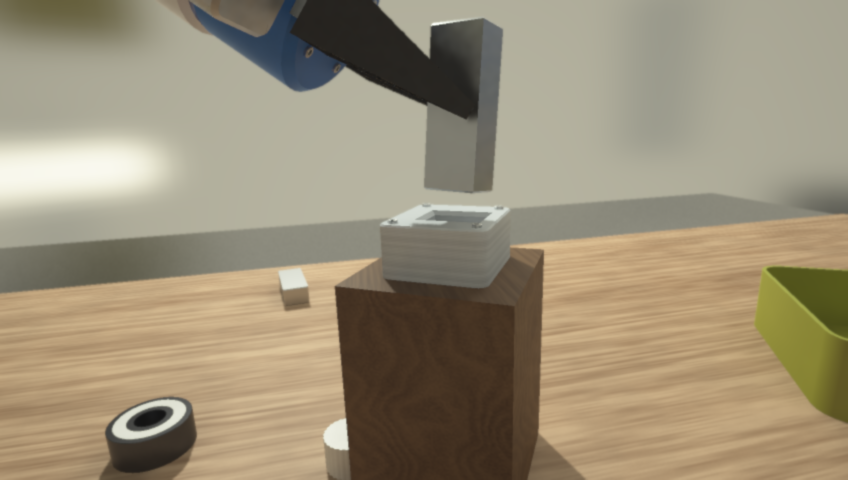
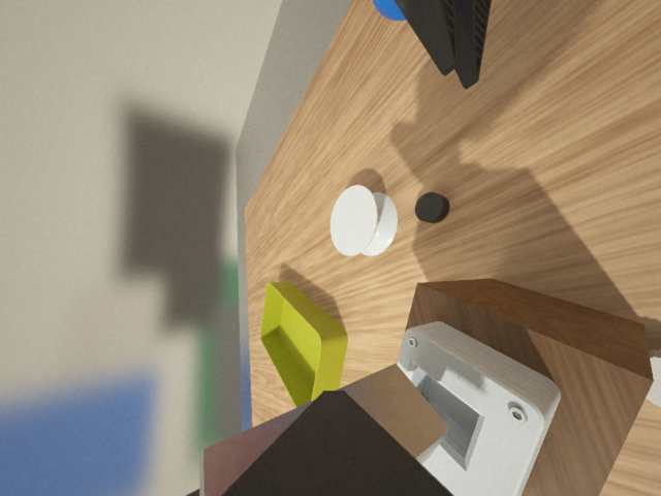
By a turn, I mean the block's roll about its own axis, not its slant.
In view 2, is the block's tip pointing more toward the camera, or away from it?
away

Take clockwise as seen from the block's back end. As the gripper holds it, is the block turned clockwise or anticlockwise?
clockwise
